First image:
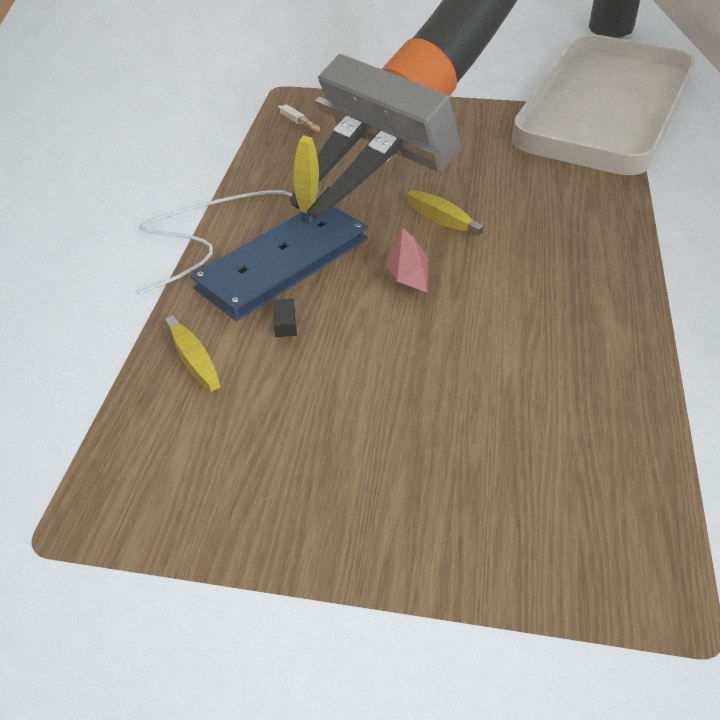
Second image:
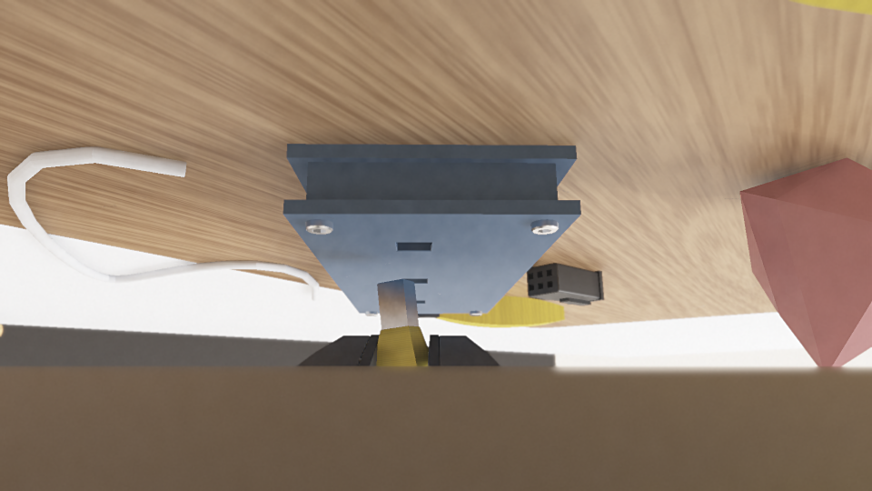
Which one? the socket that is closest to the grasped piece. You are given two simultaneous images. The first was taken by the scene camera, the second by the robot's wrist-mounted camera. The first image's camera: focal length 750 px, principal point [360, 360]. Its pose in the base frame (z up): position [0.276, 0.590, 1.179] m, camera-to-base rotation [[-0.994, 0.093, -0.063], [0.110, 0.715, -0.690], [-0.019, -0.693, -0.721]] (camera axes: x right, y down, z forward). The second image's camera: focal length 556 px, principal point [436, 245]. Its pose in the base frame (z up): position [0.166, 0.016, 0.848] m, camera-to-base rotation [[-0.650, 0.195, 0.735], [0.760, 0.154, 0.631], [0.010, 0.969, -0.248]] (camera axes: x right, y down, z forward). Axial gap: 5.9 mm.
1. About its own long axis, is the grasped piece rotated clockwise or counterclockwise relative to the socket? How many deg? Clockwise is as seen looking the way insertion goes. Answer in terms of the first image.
23° counterclockwise
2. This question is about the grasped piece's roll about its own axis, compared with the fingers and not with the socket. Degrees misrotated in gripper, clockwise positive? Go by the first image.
-21°
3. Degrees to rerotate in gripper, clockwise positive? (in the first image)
+21°
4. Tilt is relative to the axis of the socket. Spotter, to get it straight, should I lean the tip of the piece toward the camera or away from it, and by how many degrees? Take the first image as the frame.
Toward the camera, 6°
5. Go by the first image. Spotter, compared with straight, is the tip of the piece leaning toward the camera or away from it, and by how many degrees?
Away from the camera, 6°
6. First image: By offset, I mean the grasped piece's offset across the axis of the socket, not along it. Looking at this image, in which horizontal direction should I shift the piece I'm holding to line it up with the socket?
To the right.
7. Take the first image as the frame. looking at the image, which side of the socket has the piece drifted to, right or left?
left
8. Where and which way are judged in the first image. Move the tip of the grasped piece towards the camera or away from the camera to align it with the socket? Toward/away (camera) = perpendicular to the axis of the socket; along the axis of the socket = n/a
away
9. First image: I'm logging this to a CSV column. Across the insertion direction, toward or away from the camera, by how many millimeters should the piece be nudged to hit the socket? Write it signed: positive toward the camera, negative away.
-3.4
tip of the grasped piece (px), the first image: [307, 220]
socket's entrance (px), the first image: [320, 223]
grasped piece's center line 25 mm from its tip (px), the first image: [306, 195]
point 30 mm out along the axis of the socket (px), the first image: [318, 191]
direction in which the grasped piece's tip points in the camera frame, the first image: [-0.04, 0.62, 0.78]
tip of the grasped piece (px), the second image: [395, 282]
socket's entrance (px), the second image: [413, 247]
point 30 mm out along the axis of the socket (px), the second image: [413, 388]
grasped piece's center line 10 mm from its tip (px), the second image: [400, 325]
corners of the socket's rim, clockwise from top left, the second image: [396, 242], [431, 242], [430, 251], [397, 251]
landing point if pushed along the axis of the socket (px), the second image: [396, 257]
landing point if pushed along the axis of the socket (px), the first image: [307, 226]
